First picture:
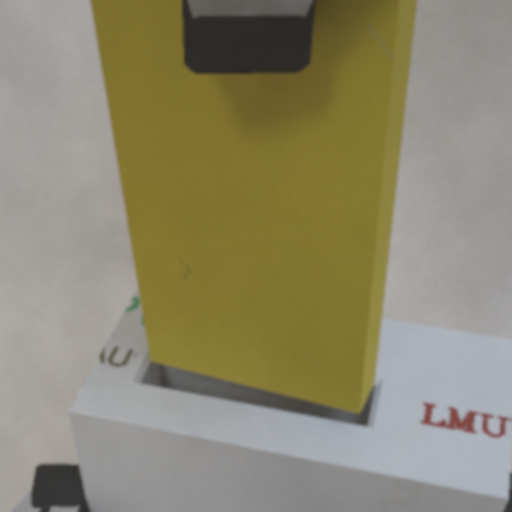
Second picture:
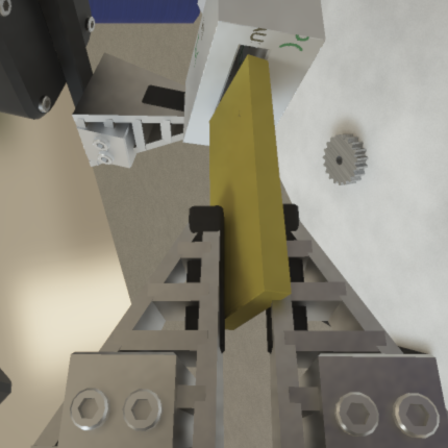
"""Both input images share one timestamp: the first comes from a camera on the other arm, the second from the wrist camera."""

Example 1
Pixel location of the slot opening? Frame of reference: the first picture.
(257, 380)

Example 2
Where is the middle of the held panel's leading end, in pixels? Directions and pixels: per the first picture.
(259, 372)

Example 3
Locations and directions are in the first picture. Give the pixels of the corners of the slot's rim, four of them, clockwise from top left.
(157, 342), (377, 381), (368, 423), (139, 379)

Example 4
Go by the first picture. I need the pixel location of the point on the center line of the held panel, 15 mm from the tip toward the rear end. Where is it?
(255, 250)

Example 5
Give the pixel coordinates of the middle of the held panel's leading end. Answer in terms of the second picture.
(236, 92)

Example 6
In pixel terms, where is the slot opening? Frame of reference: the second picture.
(239, 86)

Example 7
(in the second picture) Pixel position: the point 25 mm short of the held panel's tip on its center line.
(240, 174)

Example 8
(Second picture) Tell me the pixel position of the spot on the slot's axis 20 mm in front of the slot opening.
(240, 153)

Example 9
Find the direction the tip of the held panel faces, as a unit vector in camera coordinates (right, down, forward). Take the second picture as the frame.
[0.00, -0.87, 0.49]

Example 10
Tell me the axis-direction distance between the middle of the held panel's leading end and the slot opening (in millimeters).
1.9

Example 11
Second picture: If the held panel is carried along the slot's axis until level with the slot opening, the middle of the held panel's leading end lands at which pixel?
(236, 86)

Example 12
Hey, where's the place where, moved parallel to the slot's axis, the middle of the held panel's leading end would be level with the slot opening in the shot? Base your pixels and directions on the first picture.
(258, 385)

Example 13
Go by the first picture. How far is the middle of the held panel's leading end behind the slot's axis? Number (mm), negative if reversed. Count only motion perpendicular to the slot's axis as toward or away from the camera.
-0.7

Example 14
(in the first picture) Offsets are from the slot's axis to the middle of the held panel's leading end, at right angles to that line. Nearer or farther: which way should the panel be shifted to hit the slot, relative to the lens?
Farther

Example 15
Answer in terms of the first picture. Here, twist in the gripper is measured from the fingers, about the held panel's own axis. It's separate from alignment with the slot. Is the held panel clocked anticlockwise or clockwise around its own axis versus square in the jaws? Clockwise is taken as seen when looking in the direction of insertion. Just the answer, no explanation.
Clockwise

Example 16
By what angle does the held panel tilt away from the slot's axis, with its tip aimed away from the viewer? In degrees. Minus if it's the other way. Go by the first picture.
-1

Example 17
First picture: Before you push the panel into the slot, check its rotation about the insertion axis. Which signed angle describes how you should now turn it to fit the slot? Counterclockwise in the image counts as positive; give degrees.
+9°

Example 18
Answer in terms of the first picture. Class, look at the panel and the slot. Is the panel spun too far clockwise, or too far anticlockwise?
clockwise

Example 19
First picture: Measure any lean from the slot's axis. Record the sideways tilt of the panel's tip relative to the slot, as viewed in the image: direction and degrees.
Right, 4°

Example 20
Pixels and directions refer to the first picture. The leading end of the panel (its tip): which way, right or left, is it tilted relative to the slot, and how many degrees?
Right, 4°
